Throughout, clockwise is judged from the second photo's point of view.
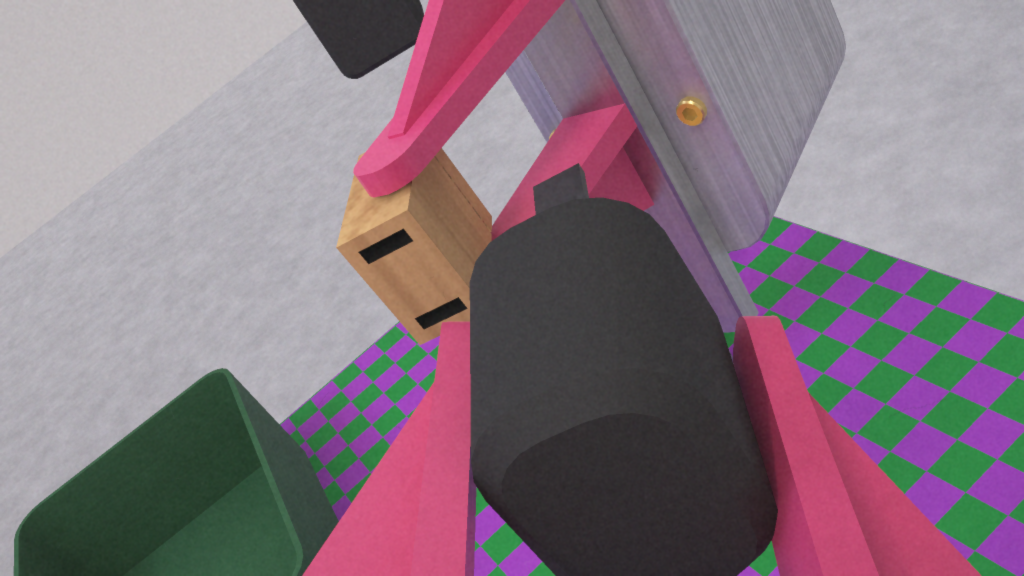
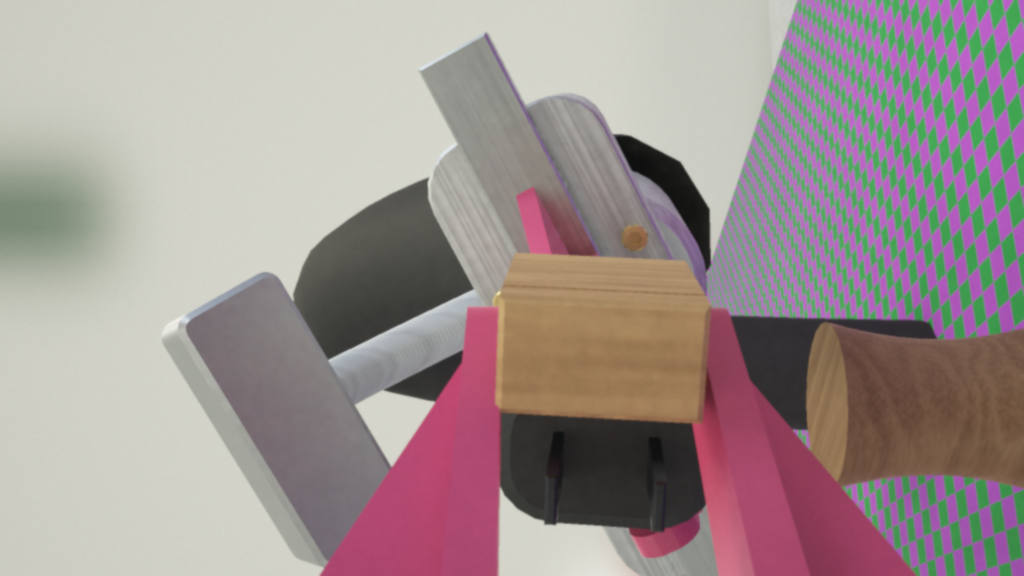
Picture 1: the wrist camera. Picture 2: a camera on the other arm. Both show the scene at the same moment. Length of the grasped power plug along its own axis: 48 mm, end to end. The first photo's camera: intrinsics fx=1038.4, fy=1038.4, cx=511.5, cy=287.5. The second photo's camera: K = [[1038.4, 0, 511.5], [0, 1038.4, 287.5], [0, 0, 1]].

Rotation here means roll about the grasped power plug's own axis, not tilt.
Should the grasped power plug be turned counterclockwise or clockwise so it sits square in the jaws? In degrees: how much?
counterclockwise, 30°
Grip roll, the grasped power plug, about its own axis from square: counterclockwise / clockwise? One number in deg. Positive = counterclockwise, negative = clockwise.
-30
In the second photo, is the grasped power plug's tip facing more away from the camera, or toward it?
toward
